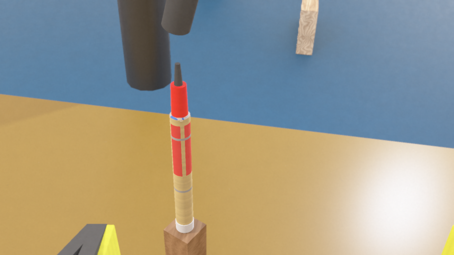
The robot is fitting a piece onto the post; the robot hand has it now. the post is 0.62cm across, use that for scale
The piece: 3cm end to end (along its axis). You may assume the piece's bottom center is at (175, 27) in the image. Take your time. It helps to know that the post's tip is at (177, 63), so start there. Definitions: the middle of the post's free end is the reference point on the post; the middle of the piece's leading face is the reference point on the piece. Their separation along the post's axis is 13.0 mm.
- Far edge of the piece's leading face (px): (176, 19)
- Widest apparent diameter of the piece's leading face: 30 px
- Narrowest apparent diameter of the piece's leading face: 16 px
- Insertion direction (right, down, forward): [-0.02, 0.82, 0.57]
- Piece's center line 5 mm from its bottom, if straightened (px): (175, 12)
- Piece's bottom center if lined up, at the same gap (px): (175, 27)
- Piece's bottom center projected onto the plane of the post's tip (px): (177, 63)
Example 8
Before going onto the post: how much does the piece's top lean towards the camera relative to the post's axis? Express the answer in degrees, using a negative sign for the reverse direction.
+11
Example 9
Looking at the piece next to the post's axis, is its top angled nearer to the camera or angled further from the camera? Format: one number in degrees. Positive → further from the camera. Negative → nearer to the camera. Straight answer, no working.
-11
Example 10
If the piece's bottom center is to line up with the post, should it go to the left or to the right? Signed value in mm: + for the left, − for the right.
0.0
